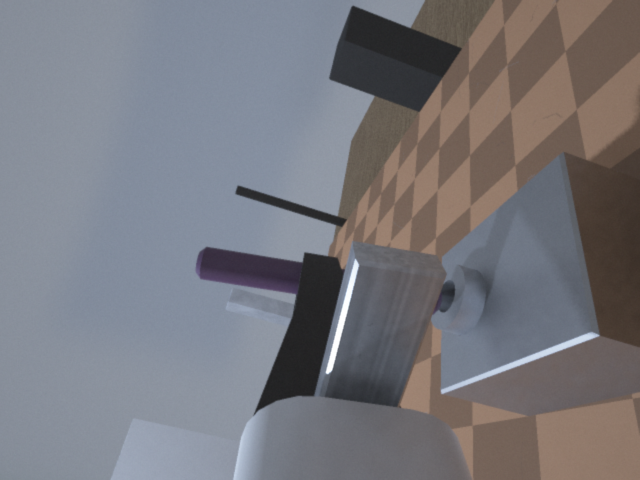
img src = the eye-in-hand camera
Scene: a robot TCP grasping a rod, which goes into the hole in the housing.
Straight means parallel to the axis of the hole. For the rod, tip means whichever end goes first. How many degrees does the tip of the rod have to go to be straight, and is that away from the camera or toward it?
5°, away from the camera
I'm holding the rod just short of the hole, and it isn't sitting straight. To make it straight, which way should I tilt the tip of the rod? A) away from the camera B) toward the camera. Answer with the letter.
A
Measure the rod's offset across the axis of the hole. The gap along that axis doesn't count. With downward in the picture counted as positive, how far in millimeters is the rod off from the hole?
+2 mm
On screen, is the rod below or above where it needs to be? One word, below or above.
below
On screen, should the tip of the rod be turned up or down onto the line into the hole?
down
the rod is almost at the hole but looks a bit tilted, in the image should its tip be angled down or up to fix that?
its tip should be angled down.
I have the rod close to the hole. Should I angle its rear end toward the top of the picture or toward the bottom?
Top
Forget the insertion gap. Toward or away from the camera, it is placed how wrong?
Too much toward the camera
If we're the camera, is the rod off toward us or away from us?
toward us
